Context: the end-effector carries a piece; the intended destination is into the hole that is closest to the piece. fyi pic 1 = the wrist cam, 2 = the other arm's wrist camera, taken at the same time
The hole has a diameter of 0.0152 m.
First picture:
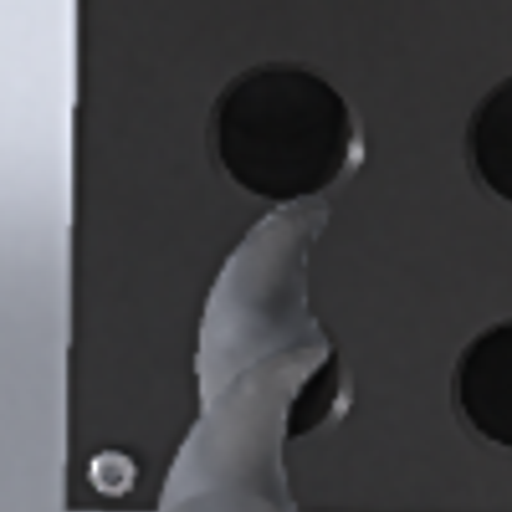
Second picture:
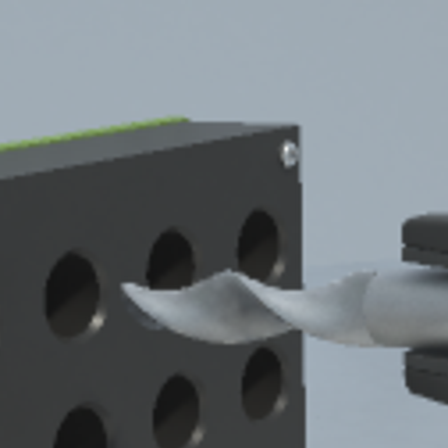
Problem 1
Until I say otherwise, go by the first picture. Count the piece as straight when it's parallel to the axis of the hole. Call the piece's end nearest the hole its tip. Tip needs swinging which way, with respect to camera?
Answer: Away from the camera.

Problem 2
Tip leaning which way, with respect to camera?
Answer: Toward the camera.

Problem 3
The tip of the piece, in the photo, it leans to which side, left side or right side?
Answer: right

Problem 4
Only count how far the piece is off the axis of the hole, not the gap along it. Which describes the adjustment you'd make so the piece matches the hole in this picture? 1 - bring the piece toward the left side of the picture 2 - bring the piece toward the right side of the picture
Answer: 2

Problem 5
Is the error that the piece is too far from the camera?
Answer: Yes

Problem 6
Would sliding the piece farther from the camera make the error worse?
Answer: Yes
